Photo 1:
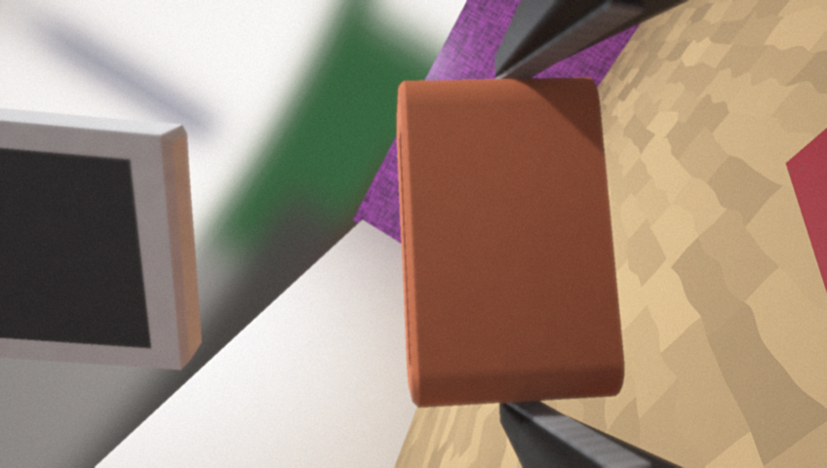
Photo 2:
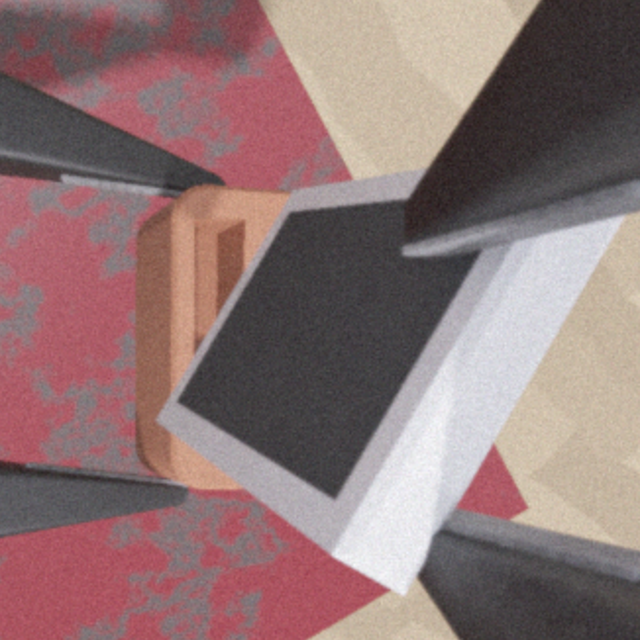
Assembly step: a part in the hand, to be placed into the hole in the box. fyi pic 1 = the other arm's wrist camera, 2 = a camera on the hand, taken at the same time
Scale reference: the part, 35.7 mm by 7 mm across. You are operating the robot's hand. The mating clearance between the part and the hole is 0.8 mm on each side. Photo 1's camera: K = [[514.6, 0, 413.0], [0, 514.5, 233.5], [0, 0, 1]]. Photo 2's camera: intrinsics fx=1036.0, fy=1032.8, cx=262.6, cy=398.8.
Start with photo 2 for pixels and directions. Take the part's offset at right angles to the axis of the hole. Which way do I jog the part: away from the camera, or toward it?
away
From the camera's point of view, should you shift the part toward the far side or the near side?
The far side
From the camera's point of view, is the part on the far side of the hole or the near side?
The near side
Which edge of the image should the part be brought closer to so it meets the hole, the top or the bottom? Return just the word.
bottom
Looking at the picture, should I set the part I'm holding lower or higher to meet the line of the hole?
lower
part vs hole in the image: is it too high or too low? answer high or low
high
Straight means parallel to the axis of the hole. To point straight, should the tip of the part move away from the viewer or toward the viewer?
toward
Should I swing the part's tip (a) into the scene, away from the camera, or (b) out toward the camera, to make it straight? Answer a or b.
b
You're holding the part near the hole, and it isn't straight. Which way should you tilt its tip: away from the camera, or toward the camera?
toward
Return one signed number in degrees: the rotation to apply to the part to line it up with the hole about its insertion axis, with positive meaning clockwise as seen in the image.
-30
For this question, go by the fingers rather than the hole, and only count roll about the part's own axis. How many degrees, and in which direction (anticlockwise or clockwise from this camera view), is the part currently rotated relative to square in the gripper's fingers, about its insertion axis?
30°, clockwise
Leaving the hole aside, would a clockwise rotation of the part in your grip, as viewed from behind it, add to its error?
Yes
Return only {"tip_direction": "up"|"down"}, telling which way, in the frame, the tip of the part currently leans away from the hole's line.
{"tip_direction": "up"}
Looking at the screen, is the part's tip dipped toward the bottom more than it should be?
No
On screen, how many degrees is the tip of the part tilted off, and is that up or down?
7°, up
